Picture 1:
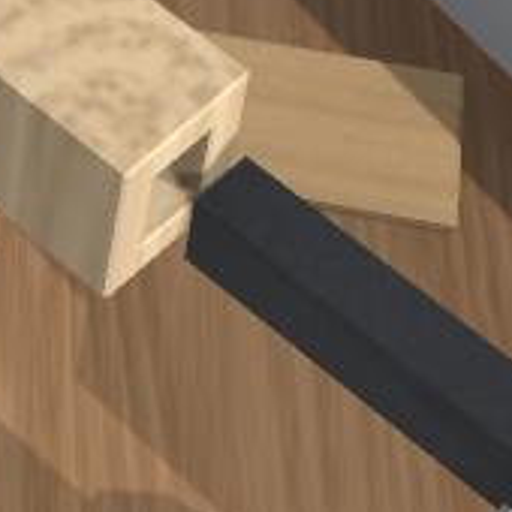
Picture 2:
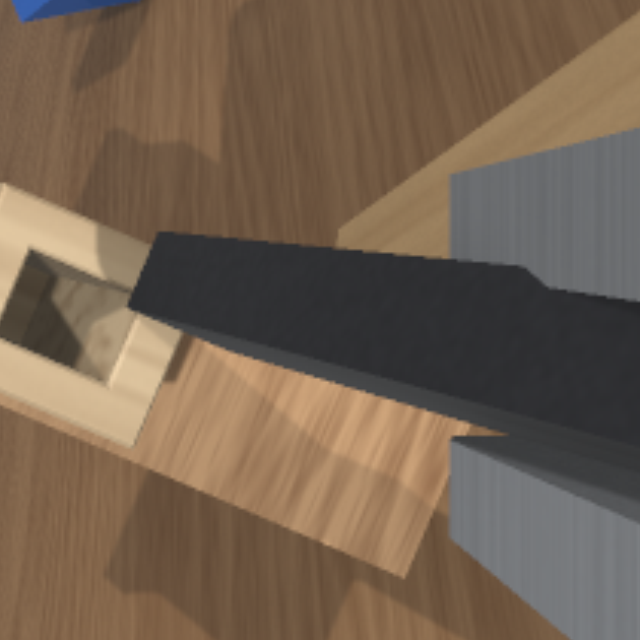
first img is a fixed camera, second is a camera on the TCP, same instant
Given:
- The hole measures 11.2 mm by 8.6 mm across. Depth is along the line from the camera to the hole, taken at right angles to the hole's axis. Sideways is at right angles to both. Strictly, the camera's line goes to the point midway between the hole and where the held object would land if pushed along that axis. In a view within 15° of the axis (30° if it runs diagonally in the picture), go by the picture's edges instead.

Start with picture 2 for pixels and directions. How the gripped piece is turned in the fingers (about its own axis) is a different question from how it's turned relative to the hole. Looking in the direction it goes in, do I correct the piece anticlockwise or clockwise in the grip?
anticlockwise
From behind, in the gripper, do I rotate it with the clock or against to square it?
against
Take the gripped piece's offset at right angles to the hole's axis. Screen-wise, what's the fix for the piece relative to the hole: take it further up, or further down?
Take it further down on the screen.
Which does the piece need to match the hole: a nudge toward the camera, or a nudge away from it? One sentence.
It needs a nudge toward the camera.
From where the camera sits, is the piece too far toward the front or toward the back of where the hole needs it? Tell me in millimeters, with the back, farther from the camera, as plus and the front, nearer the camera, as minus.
+10 mm
